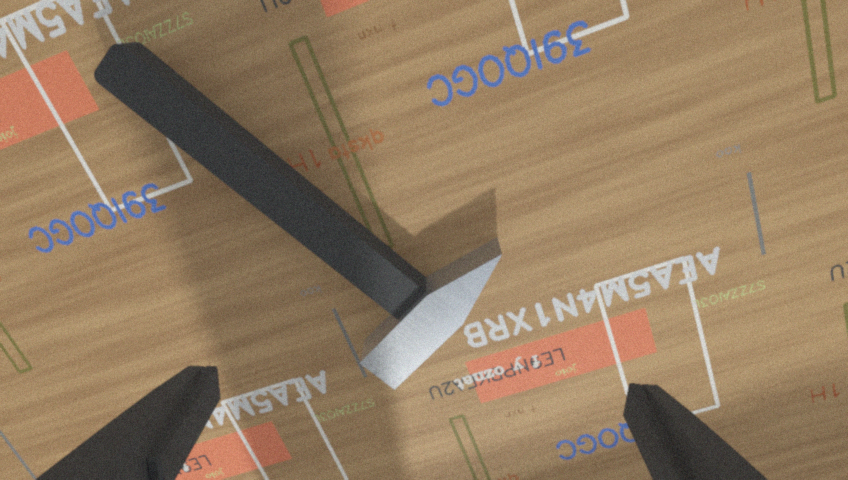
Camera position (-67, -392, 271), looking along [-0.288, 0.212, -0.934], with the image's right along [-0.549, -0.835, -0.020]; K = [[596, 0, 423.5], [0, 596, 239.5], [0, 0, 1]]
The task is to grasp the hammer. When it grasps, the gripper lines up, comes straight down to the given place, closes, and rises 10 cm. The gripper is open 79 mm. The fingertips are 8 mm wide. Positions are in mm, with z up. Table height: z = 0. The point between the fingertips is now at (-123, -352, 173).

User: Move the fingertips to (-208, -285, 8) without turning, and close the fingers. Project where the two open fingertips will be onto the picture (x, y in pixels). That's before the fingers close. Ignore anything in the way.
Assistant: (335, 374) and (487, 380)

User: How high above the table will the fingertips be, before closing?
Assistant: 8 mm

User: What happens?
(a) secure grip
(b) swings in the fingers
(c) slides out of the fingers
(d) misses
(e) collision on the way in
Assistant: c

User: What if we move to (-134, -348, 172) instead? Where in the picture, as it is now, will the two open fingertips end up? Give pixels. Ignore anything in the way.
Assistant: (242, 424) and (630, 441)

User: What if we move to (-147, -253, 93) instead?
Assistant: (131, 425) and (345, 434)
